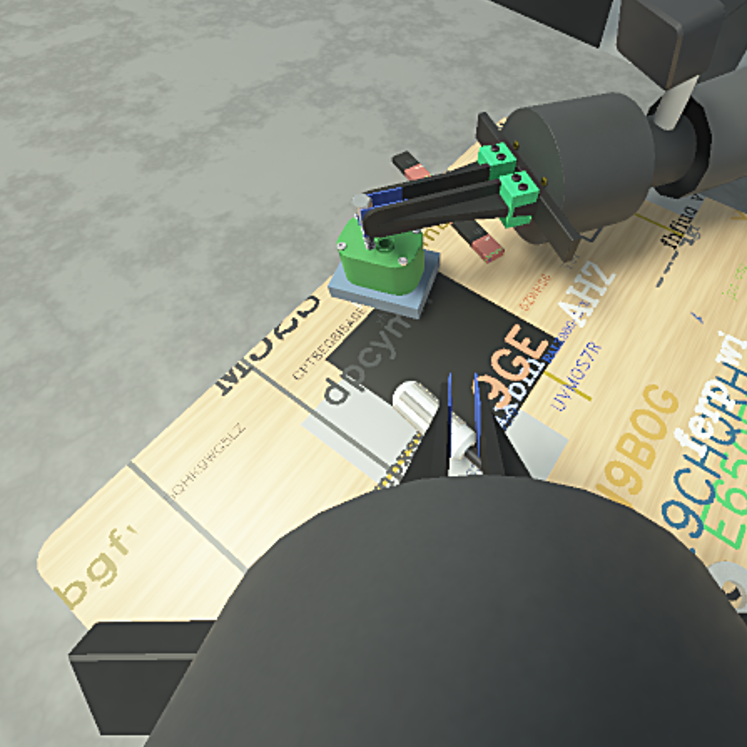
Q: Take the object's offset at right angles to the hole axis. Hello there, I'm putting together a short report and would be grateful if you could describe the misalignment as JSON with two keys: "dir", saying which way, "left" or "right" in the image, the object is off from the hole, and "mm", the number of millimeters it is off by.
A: {"dir": "left", "mm": 8.4}
